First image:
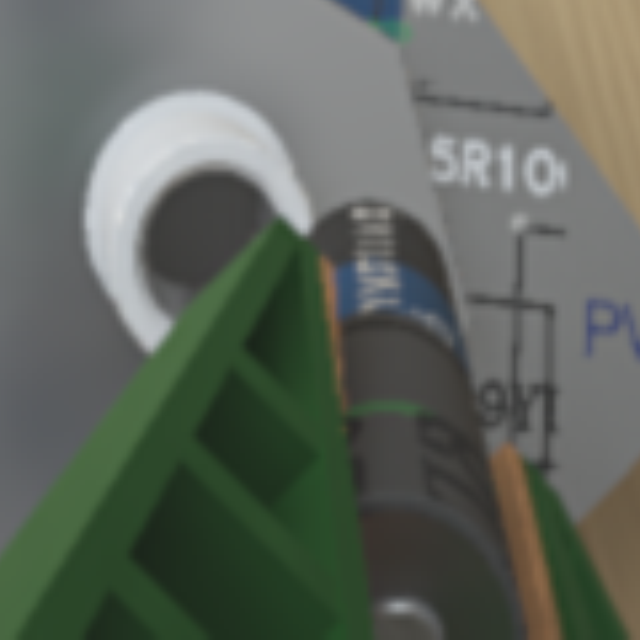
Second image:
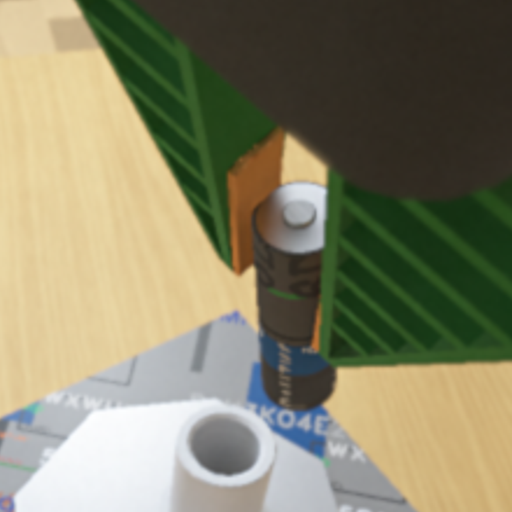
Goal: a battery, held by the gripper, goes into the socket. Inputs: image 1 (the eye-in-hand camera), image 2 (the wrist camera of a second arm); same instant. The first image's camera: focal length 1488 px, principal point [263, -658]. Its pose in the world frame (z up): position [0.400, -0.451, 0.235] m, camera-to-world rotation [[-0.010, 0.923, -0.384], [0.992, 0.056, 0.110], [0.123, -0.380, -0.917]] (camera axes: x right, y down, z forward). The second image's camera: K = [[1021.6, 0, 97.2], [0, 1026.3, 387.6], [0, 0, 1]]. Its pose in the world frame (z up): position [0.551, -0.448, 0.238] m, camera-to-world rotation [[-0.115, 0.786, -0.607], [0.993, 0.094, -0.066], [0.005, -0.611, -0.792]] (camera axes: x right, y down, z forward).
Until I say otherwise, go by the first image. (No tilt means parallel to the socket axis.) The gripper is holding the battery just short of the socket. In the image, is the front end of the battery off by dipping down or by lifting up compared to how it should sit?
up
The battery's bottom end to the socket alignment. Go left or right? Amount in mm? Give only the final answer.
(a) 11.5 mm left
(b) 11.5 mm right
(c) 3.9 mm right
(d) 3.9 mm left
a
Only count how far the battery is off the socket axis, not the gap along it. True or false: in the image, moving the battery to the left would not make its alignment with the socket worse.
True
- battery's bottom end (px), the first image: [369, 288]
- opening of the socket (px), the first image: [215, 253]
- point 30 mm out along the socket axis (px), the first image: [249, 318]
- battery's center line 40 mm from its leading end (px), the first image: [391, 542]
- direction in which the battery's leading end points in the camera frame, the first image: [0.04, 0.22, 0.97]
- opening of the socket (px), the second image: [226, 444]
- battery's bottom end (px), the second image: [298, 379]
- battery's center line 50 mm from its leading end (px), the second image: [299, 217]
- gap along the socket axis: 22.7 mm
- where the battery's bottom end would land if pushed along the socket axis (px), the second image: [281, 446]
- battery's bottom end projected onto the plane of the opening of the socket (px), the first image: [327, 243]
